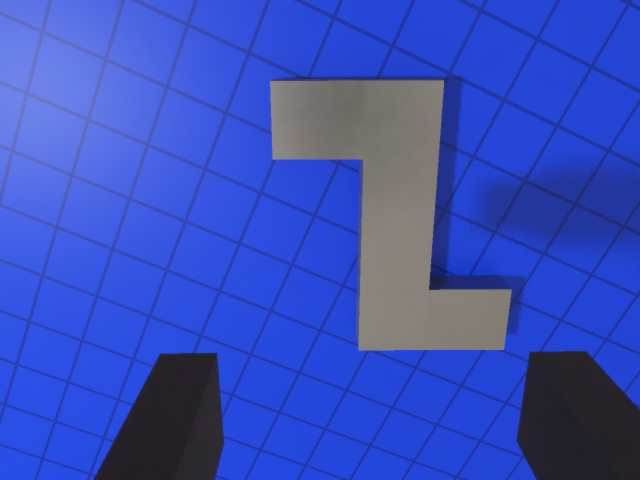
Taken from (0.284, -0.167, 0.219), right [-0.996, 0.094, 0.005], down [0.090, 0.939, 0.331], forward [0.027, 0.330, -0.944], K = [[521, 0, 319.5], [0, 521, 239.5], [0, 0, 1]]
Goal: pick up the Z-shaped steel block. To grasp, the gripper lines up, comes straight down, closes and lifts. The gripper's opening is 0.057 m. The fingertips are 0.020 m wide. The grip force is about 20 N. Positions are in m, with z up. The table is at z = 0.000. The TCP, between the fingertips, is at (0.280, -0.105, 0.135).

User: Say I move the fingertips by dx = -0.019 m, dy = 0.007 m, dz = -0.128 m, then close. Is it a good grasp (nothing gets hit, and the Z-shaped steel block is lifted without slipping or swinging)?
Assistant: Yes

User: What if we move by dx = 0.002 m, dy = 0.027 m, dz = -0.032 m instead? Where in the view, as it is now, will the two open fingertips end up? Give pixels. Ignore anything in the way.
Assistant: (253, 406) and (466, 405)

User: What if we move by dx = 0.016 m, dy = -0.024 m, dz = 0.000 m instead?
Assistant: (111, 286) and (433, 285)

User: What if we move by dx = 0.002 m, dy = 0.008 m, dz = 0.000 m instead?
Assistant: (217, 427) and (507, 426)

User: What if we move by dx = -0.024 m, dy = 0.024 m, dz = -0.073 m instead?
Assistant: (342, 316) and (511, 315)

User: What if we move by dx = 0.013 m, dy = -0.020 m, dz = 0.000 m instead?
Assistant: (134, 308) and (451, 307)
